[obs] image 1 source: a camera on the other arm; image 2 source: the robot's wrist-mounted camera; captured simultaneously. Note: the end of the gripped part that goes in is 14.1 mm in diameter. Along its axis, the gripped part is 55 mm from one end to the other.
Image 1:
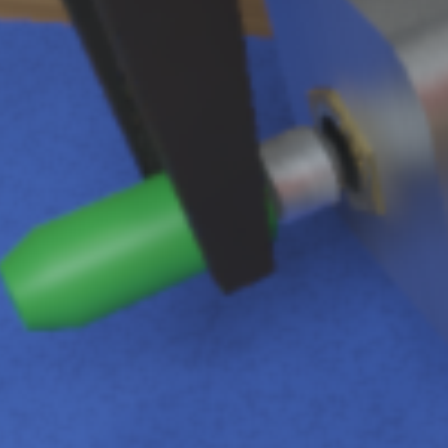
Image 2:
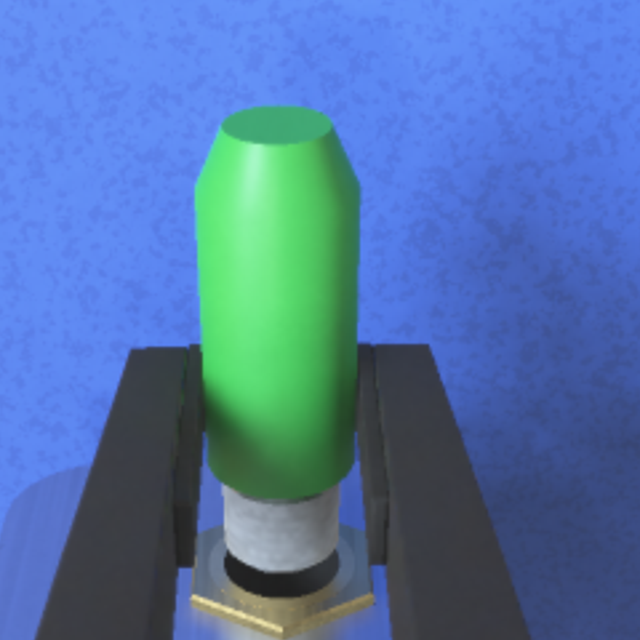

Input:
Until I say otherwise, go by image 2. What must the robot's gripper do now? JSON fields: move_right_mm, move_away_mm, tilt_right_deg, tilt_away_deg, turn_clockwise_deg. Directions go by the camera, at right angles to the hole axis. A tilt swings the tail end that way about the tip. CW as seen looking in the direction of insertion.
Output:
{"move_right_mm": -0.1, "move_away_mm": -0.1, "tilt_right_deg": 0, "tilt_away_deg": 0, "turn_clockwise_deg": 0}
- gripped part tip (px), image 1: [330, 158]
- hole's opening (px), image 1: [340, 153]
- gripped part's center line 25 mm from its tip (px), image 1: [192, 218]
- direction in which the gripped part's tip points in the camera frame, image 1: [0.83, -0.39, 0.41]
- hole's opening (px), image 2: [281, 562]
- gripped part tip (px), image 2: [282, 548]
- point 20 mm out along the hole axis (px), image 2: [280, 427]
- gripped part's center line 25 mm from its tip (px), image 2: [279, 376]
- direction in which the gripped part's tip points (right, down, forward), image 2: [0.02, 0.83, 0.55]
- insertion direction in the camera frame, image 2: [0.02, 0.84, 0.55]
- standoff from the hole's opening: 2.0 mm
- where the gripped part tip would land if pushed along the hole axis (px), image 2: [282, 561]
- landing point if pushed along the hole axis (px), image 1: [340, 153]
